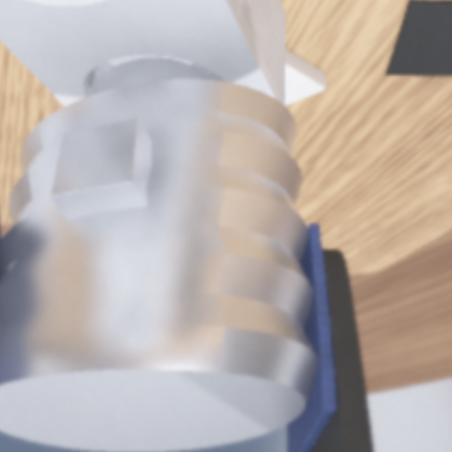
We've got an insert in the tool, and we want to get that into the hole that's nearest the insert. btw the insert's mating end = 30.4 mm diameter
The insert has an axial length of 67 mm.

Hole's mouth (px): (157, 94)
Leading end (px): (157, 109)
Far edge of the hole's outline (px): (154, 125)
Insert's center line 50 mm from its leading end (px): (140, 320)
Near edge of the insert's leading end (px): (162, 57)
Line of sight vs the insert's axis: 45°
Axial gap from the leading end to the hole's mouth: 6 mm
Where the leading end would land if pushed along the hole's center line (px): (159, 85)
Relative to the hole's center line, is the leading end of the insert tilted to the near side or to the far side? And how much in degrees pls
Far side, 18°
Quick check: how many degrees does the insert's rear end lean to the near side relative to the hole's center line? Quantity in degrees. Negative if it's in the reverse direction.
+18
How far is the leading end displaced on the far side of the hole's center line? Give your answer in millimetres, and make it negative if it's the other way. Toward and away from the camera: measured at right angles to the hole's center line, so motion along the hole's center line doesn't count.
-4
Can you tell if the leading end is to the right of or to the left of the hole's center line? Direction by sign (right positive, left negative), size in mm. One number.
0
